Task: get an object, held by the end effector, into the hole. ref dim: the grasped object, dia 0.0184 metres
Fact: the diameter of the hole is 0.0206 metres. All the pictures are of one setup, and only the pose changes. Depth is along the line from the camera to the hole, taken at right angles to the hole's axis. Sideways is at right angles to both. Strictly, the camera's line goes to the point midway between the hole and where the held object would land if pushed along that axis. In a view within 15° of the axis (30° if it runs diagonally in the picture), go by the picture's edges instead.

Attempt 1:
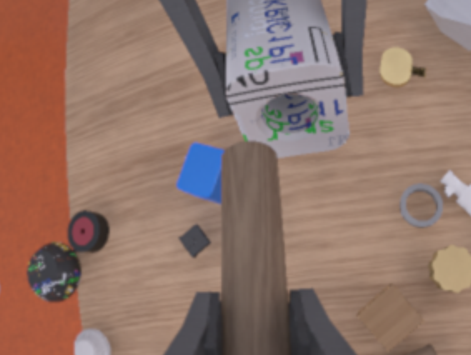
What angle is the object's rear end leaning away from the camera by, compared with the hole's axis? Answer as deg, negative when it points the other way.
0

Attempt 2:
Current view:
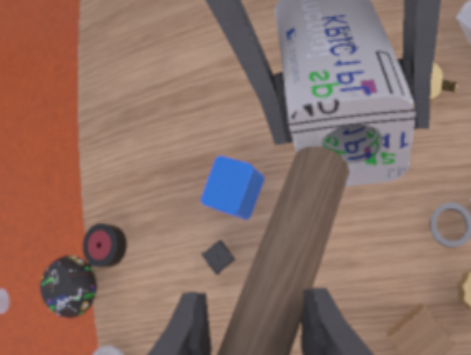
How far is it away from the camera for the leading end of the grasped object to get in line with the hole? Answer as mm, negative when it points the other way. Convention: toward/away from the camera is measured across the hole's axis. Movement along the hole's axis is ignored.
-0.7

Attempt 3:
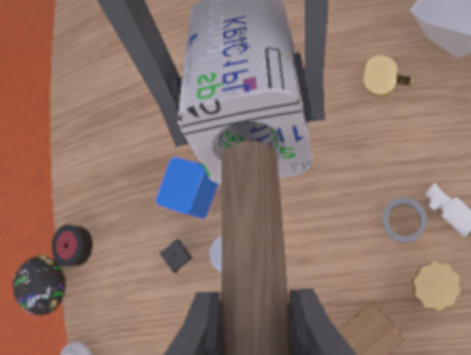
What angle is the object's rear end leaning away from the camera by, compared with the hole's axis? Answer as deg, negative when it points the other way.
0
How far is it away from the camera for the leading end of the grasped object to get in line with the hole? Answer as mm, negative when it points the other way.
0.0

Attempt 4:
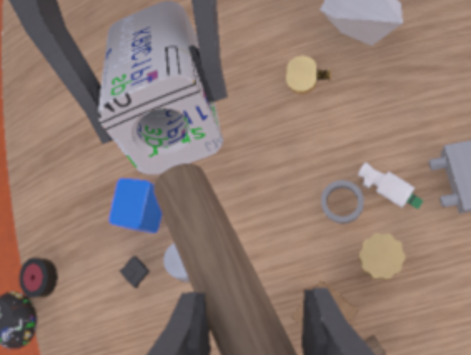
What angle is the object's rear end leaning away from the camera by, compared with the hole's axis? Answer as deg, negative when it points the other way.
-4
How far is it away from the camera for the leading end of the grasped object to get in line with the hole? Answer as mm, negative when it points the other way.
1.8

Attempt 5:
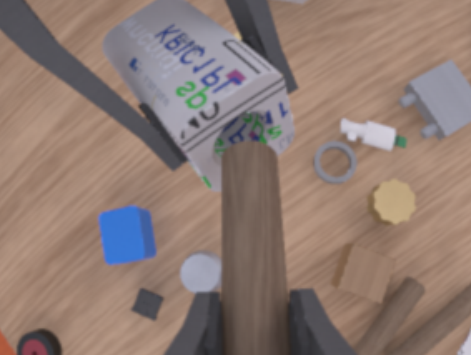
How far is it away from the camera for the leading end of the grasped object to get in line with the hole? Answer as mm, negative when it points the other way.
-0.9

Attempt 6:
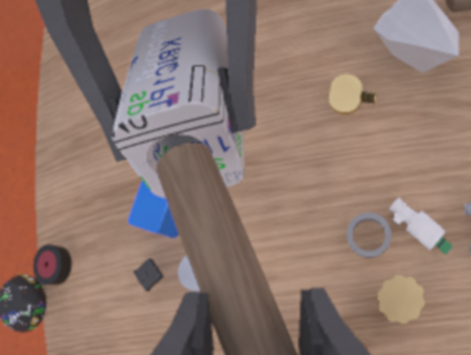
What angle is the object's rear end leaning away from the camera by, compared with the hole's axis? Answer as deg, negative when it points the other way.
5
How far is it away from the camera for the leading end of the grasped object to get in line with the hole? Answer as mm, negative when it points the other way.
12.3

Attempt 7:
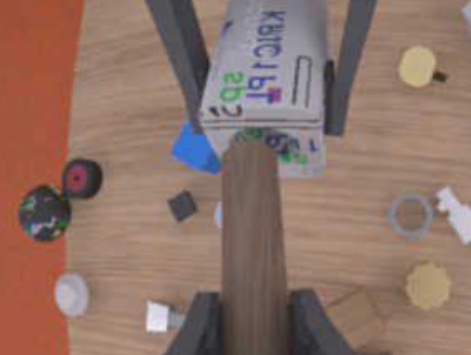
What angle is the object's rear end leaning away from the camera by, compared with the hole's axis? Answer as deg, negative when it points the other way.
-9
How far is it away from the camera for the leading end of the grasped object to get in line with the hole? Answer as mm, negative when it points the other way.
2.4

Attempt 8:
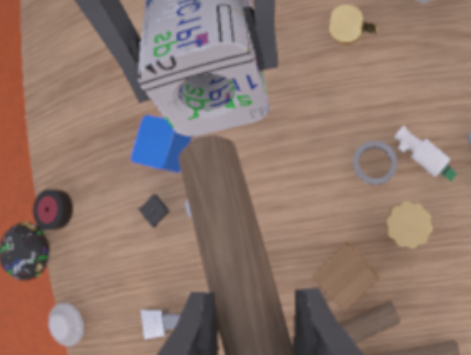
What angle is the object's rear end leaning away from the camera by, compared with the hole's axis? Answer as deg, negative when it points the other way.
-1
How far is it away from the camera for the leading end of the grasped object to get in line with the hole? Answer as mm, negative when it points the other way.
3.6
